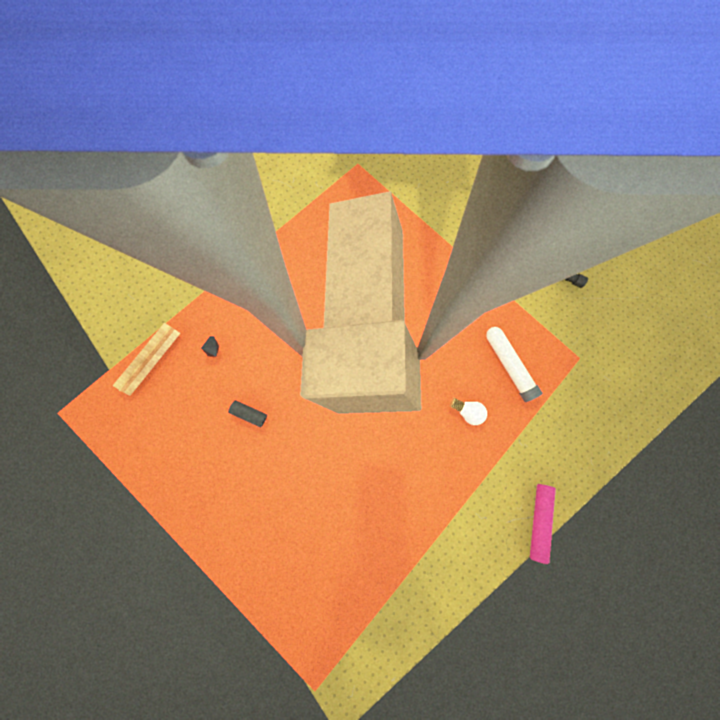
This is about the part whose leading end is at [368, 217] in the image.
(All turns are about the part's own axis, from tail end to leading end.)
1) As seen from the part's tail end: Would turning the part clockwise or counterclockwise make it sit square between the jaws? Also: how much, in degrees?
clockwise, 17 deg
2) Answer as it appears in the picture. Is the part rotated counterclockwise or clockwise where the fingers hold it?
counterclockwise
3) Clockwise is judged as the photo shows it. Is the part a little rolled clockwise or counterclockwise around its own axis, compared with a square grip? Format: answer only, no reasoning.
counterclockwise
